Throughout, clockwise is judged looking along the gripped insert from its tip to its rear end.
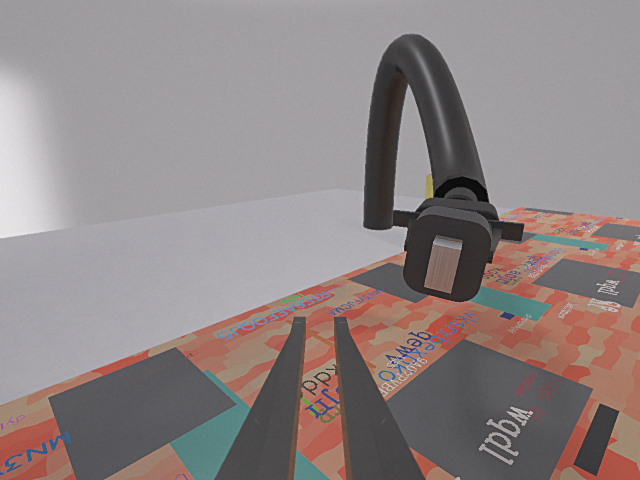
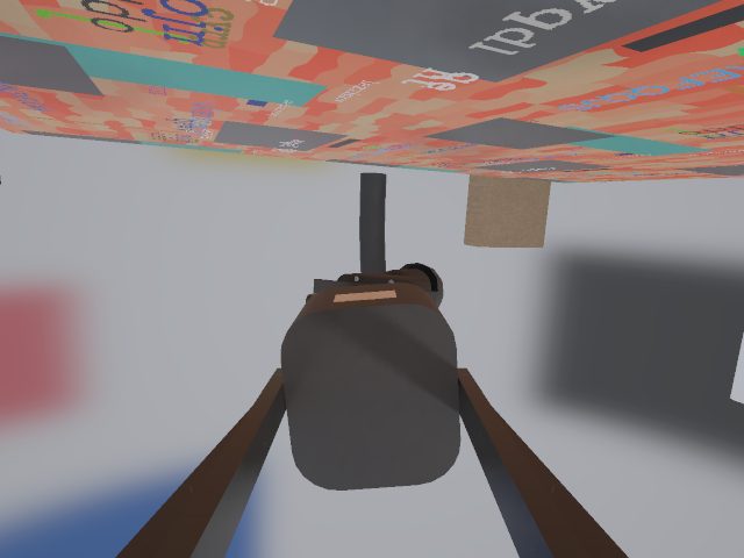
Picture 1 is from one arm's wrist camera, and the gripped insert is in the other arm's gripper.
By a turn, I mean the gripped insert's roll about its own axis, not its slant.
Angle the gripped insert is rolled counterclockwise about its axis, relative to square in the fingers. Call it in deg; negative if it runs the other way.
-4.5
